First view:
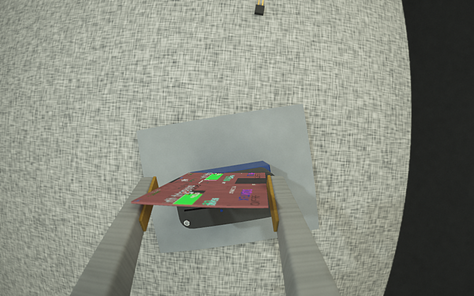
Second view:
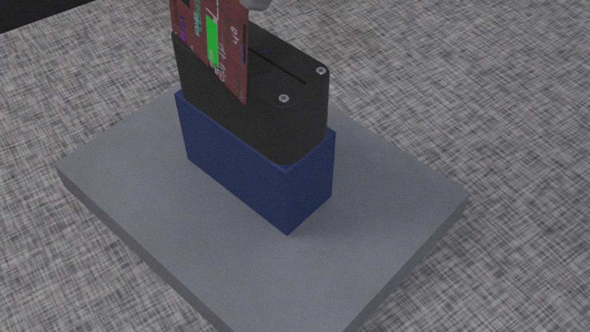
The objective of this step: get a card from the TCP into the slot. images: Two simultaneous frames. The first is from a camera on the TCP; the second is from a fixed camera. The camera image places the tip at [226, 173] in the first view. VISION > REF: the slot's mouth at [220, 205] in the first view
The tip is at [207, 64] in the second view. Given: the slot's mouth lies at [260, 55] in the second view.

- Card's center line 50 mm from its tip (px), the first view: [212, 187]
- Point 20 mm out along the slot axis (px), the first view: [219, 213]
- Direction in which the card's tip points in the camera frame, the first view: [0.09, -0.04, 0.99]
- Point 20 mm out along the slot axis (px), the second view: [258, 17]
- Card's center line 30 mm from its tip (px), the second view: [204, 8]
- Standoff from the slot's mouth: 4.7 mm
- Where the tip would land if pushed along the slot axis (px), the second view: [208, 73]
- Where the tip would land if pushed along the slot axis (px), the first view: [226, 172]
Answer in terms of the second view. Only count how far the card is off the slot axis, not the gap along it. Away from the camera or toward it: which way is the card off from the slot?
toward
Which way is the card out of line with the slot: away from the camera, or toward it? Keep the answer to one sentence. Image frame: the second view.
It is out of line toward the camera.
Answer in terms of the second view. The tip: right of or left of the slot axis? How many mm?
Left, 23.0 mm
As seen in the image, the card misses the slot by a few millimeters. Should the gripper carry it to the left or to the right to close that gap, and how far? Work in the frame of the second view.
To the right, 23.0 mm
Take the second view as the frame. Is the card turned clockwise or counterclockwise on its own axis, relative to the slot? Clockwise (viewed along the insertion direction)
Clockwise
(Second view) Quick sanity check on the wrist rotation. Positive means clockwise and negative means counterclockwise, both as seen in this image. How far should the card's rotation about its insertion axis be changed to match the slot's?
-8.3°
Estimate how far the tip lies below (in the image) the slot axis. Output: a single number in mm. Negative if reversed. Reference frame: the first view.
-24.3
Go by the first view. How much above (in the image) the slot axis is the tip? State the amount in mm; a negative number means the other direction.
24.3
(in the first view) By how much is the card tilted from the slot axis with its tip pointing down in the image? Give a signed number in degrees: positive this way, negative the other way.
-1.2
